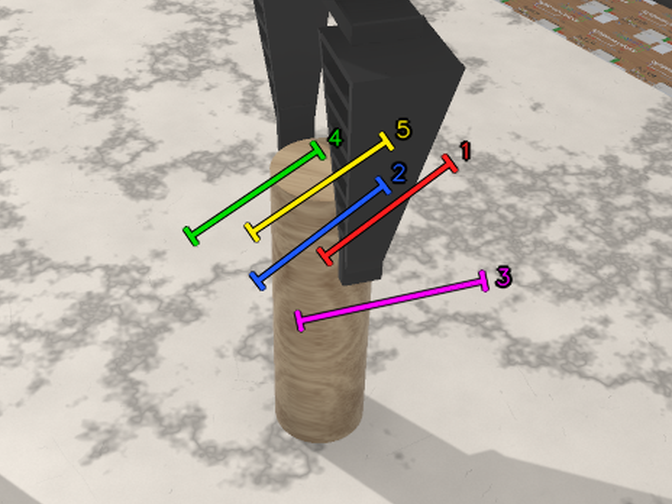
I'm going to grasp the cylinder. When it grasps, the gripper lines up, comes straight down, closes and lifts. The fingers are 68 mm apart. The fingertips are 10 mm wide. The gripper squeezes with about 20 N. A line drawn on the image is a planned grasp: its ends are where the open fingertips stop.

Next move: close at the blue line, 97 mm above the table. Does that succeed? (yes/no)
yes
